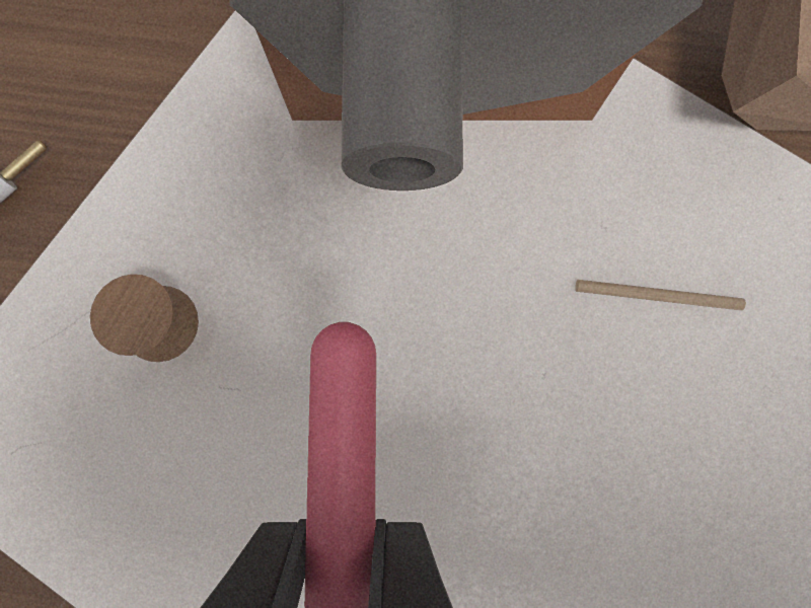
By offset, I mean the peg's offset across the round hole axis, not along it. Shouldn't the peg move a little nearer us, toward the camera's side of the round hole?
Yes
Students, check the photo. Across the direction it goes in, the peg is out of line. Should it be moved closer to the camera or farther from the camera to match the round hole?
Closer
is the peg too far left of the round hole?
yes
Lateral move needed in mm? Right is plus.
11 mm
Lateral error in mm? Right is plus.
-11 mm
